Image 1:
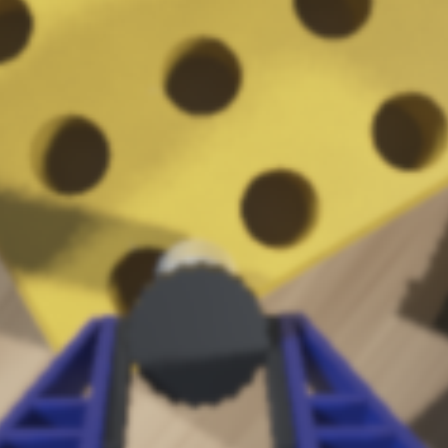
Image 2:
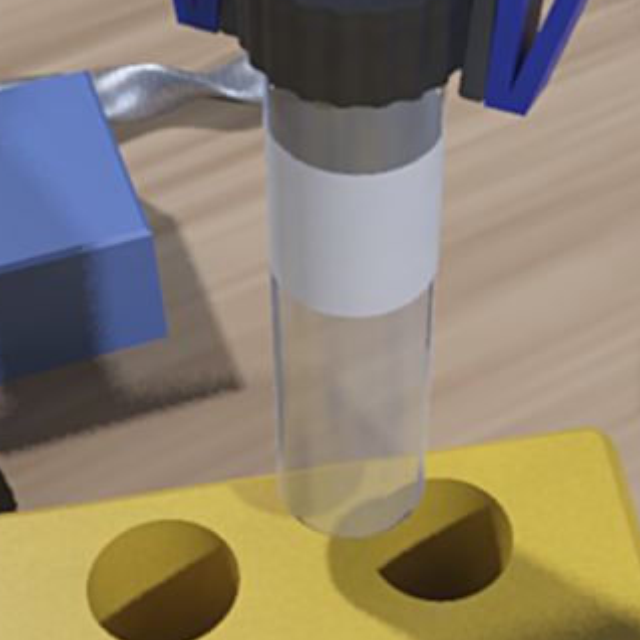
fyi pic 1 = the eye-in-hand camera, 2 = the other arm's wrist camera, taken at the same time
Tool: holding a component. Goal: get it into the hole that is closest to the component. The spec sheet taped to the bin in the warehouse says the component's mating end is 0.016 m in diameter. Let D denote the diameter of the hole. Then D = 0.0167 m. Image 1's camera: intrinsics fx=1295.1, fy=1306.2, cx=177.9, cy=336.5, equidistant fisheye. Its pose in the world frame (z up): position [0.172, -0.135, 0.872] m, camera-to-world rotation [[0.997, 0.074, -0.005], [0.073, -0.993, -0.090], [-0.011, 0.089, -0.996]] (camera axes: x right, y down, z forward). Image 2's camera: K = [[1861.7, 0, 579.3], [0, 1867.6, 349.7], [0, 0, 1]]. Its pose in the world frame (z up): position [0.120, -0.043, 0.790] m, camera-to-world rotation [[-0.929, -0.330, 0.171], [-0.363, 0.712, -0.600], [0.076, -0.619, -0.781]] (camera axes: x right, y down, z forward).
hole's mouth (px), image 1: (148, 287)
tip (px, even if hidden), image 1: (197, 280)
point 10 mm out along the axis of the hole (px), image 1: (146, 290)
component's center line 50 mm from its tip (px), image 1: (197, 316)
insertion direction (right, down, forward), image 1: [0.01, -0.09, 1.00]
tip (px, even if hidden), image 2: (351, 484)
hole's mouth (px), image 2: (440, 538)
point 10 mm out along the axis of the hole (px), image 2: (442, 488)
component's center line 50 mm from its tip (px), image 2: (355, 142)
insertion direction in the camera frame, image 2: [-0.08, 0.62, 0.78]
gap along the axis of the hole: 8.4 mm
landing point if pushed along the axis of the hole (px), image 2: (352, 525)
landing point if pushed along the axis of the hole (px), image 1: (197, 278)

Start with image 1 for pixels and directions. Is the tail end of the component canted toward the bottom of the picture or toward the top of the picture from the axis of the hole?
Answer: down

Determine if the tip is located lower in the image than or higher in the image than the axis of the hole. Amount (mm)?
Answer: higher, 1.8 mm

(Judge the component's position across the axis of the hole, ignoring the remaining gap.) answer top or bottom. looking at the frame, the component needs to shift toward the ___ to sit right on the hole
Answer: bottom

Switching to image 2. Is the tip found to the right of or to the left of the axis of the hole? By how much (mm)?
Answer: left, 9.9 mm

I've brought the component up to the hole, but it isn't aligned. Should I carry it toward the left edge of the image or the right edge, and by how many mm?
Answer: The right edge, 9.9 mm
